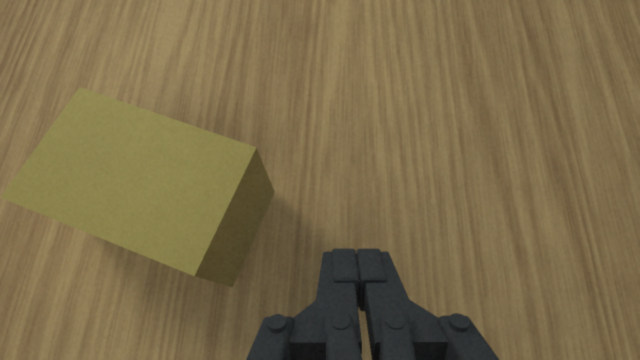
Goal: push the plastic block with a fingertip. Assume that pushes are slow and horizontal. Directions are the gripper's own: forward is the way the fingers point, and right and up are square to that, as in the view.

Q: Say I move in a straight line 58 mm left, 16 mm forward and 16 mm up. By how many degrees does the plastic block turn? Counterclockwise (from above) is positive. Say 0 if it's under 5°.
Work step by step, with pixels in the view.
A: The push goes from [355, 263] to [186, 200].
In the view, it goes mostly left.
The center of mass is at [161, 194]. Projected to the push's height, it's at [151, 186].
The push's line passes through the center of mass.
Pushing left, through the center of mass, slides it with almost no turn.
Answer: 0

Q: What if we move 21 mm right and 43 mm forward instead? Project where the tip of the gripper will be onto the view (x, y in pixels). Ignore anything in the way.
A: [395, 200]
